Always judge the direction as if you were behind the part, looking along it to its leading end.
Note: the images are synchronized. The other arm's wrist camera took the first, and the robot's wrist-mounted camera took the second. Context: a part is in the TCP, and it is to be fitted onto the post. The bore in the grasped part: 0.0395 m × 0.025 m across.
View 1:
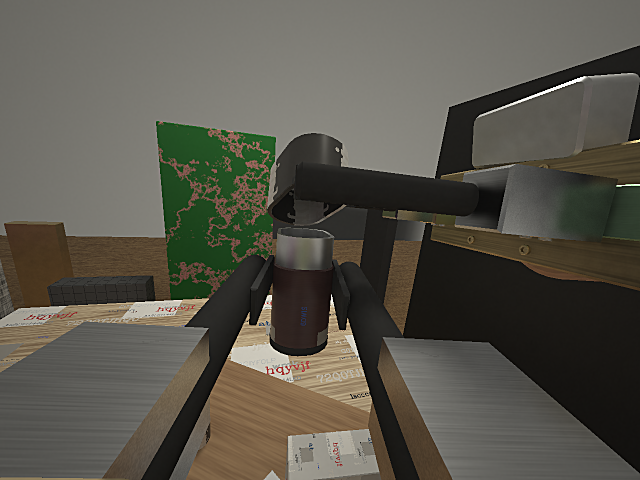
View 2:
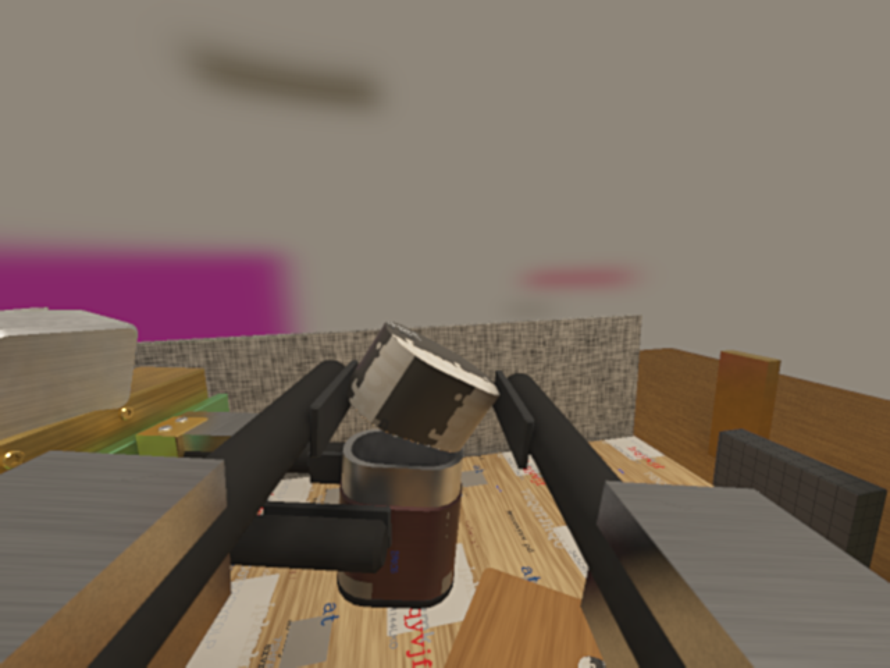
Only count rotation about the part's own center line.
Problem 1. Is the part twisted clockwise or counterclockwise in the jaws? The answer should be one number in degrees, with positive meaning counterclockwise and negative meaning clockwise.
24
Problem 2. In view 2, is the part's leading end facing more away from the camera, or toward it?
Away
